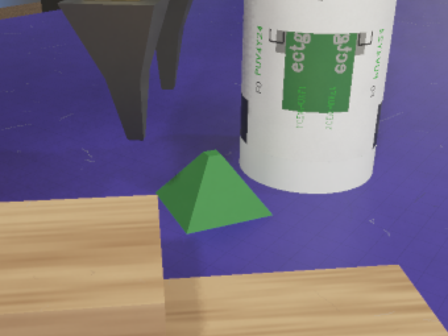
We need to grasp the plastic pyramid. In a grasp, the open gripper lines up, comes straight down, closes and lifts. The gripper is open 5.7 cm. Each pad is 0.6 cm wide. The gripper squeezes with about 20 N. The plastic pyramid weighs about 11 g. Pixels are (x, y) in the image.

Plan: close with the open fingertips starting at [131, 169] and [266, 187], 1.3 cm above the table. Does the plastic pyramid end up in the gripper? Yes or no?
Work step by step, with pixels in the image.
Way in: clear.
The fingers overlap it by 1.0 cm from their tips.
They meet a corner or a slope.
That's too steep for friction to hold.
Answer: No
